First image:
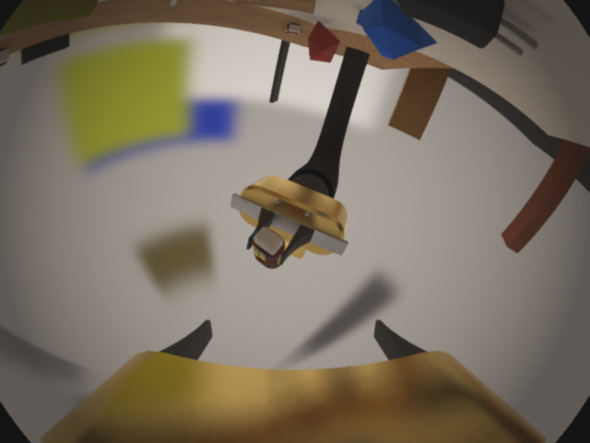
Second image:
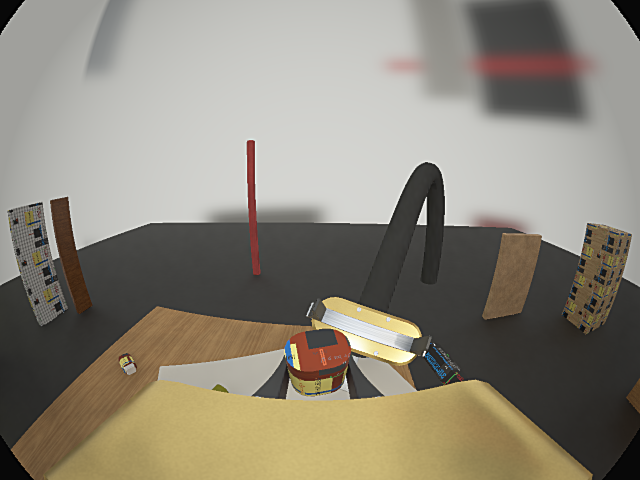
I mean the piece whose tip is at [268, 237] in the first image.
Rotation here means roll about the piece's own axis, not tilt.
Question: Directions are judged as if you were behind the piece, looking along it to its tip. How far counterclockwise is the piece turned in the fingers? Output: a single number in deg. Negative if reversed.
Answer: 11.6
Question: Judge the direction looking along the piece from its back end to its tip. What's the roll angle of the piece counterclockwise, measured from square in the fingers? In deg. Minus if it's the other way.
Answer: 11.6
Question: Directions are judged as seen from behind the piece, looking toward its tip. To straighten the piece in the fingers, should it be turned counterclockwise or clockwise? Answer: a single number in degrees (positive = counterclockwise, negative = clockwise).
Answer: -11.6
